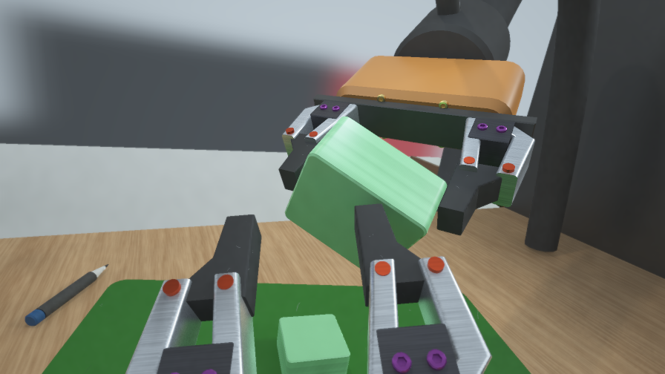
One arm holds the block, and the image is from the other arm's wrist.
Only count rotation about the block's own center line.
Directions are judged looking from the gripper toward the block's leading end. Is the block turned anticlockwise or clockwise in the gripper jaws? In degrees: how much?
31° anticlockwise
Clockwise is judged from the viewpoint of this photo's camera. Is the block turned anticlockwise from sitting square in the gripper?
No
